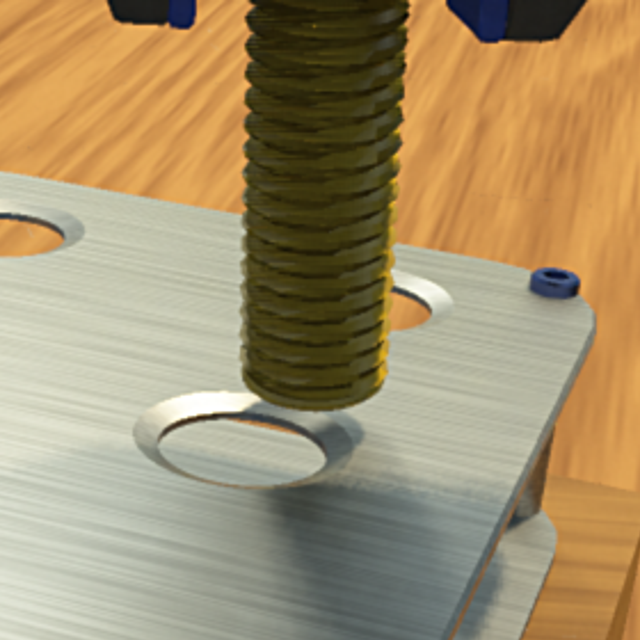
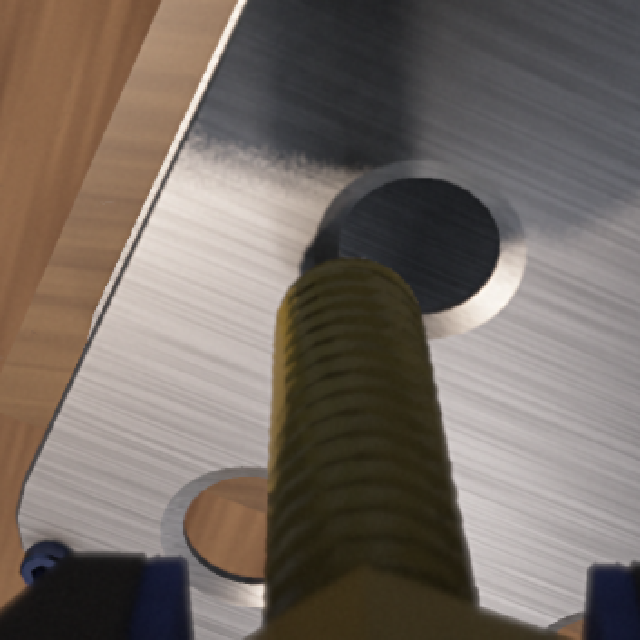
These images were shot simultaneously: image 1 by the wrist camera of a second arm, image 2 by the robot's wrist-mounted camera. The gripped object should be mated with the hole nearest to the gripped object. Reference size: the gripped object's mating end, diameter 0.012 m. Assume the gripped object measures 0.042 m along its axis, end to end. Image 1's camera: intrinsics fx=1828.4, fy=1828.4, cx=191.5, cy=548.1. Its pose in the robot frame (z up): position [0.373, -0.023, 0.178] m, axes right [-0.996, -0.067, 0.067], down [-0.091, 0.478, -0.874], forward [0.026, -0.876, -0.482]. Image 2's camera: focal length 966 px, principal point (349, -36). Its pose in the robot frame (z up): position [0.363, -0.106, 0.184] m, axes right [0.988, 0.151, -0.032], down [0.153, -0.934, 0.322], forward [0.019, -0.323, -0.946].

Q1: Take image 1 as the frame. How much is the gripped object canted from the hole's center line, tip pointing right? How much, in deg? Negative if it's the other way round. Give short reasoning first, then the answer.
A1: Tip at (313, 377)
20 mm back along its center line: (322, 139)
If it were straight, that would be at (339, 131)
The difference has a component of 16.8 px left
At about 13.5 px/mm, that's 16.8 / 13.5 = 1.2 mm
Its back end leans asin(1.2 / 20) = 3° that way, so its tip points right
=> +3
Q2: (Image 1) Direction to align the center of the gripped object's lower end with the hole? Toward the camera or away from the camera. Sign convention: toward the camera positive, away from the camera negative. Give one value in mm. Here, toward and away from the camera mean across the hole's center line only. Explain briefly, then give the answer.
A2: Image 1: tip at (313, 377), hole at (243, 438)
Image 2: tip at (348, 320), hole at (419, 253)
Let g be the gap along the axis, d the offset away from image 1's camera, and s the offset to the right in image 1
s ≈ 5.0 mm
In image 1 it looks 5.3 mm out along the axis: 0.9 g + 0.43 d - 0.01 s = 5.3
In image 2 it looks 4.9 mm out along the axis: 0.58 g + 0.79 d - 0.2 s = 4.9
Solving: g = 3.7 mm, d = 4.8 mm
=> +4.8
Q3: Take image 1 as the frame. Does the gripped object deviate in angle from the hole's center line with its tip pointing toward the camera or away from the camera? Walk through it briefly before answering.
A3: Tip at (313, 377)
20 mm back along its center line: (322, 139)
If it were straight, that would be at (339, 131)
The difference has a component of 7.6 px toward the camera
At about 3.77 px/mm, that's 7.6 / 3.77 = 2.0 mm
Its back end leans asin(2.0 / 20) = 6° that way, so its tip points away from the camera
=> Away
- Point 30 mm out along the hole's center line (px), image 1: (277, 55)
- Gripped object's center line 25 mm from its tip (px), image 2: (369, 588)
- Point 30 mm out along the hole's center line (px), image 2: (440, 594)
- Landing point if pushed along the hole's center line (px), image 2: (350, 291)
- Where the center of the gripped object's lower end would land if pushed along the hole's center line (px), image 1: (308, 419)
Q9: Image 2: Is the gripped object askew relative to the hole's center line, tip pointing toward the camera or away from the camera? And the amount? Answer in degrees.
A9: Away, 5°
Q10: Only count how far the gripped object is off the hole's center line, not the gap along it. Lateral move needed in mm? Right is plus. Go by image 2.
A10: 5.8 mm
